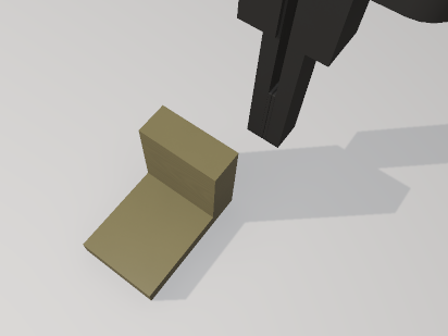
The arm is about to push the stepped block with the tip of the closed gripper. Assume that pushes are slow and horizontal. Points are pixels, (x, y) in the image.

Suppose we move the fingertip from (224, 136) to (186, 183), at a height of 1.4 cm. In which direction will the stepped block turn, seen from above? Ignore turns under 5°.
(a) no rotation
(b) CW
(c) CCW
a
